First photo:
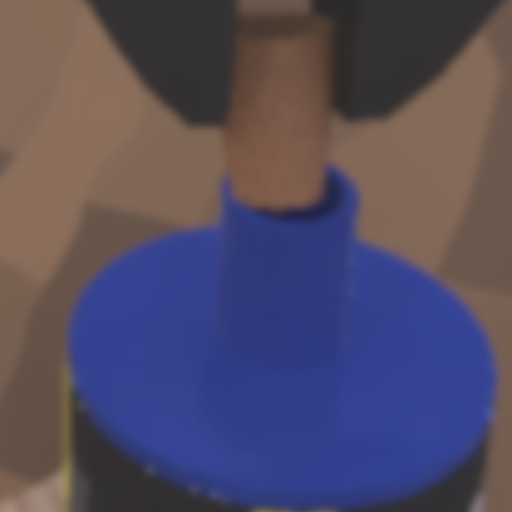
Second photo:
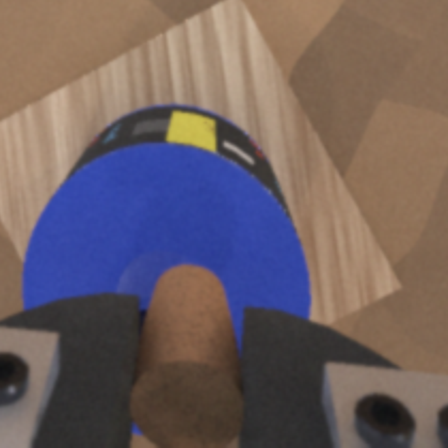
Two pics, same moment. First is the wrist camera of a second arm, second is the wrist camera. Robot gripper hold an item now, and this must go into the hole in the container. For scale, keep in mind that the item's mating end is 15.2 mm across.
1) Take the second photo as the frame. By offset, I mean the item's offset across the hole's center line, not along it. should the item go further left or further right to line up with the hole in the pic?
further left
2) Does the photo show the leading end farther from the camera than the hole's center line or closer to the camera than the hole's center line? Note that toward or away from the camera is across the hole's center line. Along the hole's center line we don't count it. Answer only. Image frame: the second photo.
closer
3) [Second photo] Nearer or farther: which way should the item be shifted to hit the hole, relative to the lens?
Farther
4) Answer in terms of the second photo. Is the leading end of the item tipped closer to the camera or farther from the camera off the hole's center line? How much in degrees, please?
closer, 16.4°
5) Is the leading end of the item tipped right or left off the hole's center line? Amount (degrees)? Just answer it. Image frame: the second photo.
left, 1.8°
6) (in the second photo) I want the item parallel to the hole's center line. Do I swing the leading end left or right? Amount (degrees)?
right, 1.8°
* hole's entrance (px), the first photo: [290, 190]
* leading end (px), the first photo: [276, 194]
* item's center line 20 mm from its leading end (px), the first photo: [273, 49]
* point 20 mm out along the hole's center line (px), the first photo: [298, 70]
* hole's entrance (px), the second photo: [155, 351]
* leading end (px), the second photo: [189, 295]
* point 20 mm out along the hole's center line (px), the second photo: [147, 413]
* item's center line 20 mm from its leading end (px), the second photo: [187, 389]
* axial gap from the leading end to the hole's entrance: 9.6 mm
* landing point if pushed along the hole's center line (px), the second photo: [190, 273]
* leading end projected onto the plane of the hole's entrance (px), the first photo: [272, 252]
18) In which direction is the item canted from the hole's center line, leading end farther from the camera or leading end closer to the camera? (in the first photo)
closer
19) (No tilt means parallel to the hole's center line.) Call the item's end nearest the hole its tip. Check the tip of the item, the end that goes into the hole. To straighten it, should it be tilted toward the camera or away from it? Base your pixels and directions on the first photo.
Away from it
